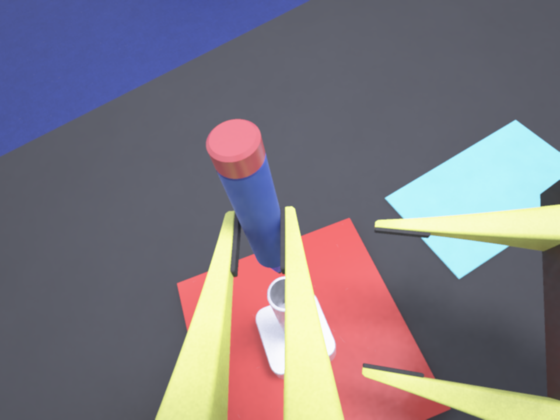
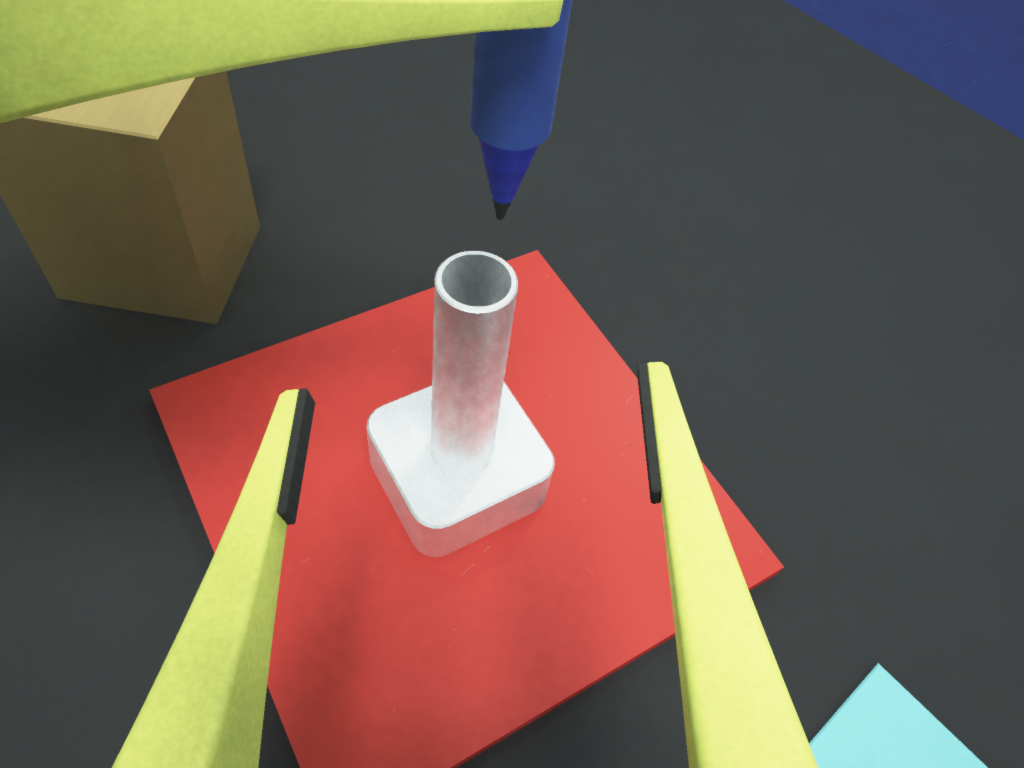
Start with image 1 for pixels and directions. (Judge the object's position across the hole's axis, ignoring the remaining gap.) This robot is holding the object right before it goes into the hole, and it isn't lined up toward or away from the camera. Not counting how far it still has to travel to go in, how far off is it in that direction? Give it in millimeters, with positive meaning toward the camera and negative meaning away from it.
-3.4 mm
